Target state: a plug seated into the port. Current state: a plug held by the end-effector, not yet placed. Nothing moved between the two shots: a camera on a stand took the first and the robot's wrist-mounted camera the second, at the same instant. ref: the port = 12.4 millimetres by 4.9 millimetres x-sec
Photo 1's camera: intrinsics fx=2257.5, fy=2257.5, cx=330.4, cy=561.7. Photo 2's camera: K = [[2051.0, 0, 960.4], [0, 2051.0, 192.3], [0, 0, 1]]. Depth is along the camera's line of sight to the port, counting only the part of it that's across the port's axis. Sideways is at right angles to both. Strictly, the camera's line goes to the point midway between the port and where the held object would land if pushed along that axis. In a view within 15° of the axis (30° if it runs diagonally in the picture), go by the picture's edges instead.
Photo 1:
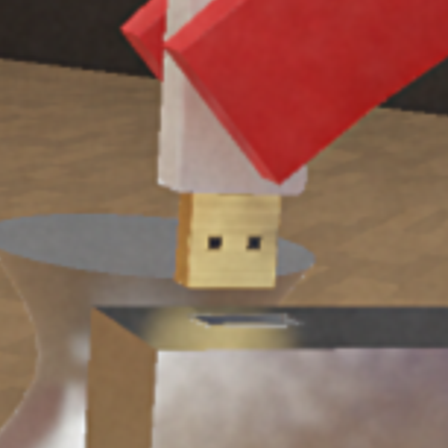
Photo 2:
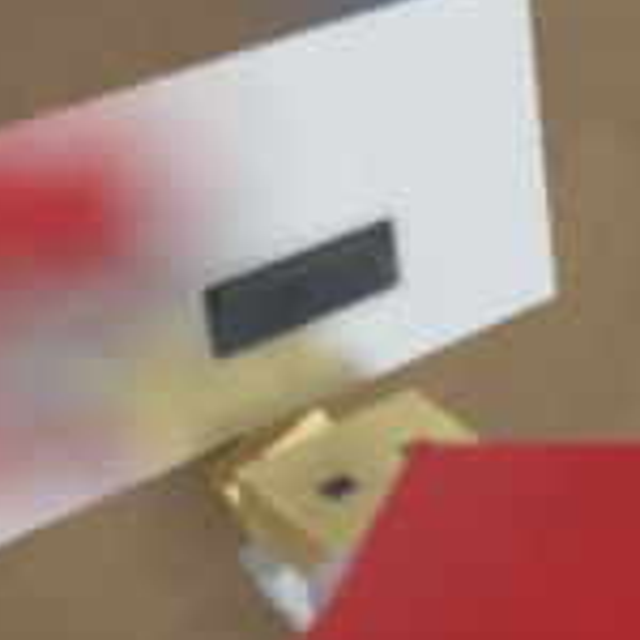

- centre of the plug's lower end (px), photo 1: (224, 285)
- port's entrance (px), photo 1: (245, 319)
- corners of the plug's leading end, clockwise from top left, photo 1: (173, 281), (261, 282), (275, 288), (186, 288)
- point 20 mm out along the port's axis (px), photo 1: (259, 155)
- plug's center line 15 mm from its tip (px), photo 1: (232, 165)
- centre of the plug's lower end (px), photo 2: (329, 457)
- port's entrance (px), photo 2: (305, 287)
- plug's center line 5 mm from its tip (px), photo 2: (376, 493)
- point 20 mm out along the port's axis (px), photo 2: (511, 421)
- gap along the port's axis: 0.0020 m
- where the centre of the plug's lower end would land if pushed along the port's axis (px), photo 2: (310, 443)
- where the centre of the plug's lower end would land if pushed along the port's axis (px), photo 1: (223, 301)
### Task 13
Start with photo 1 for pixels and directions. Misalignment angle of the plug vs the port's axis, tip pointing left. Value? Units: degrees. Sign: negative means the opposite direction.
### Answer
-1
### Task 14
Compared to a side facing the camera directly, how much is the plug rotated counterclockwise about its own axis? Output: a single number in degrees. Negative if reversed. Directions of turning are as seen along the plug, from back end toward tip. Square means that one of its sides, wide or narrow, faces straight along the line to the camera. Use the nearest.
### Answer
23
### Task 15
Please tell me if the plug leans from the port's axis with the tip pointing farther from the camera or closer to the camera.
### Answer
closer
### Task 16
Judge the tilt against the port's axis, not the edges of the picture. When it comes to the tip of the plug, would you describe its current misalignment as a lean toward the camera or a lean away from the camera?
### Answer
Toward
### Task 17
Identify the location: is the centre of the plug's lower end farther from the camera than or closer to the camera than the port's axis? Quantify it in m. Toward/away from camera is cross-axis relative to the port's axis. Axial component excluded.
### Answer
farther, 0.0100 m
